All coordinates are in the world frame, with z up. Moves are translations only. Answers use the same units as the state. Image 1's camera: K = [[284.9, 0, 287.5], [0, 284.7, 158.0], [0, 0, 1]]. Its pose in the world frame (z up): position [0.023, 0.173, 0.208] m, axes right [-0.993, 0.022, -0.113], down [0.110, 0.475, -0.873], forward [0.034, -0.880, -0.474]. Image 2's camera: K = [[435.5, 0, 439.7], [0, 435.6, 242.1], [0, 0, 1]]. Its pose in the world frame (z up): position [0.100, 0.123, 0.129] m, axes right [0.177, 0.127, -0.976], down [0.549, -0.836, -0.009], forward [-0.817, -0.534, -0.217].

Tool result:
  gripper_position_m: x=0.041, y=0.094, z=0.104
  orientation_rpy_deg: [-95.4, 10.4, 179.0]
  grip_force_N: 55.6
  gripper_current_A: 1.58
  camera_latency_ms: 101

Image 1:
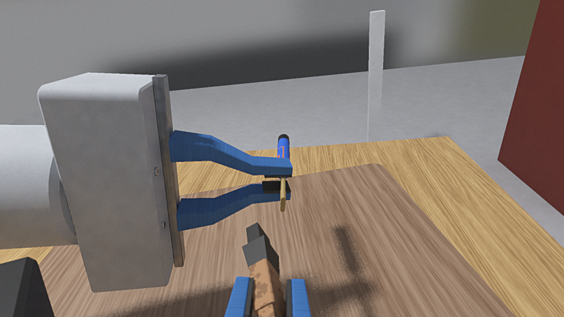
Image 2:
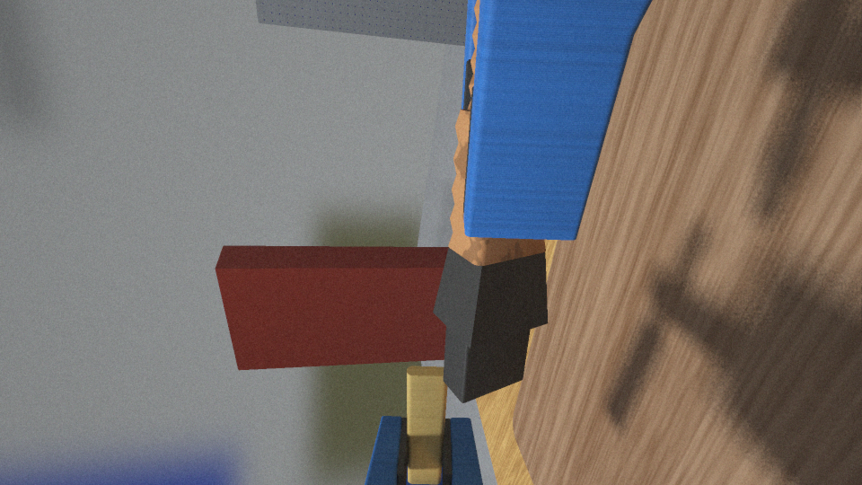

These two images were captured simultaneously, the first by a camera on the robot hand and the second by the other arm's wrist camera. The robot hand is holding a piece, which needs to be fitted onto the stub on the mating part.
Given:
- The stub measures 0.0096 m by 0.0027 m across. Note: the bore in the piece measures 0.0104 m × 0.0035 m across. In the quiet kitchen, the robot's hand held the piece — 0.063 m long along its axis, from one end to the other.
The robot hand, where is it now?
x=0.041, y=0.094, z=0.104
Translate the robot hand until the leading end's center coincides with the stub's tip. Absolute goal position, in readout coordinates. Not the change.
x=0.027, y=0.080, z=0.111
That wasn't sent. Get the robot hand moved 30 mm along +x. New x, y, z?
x=0.071, y=0.094, z=0.104
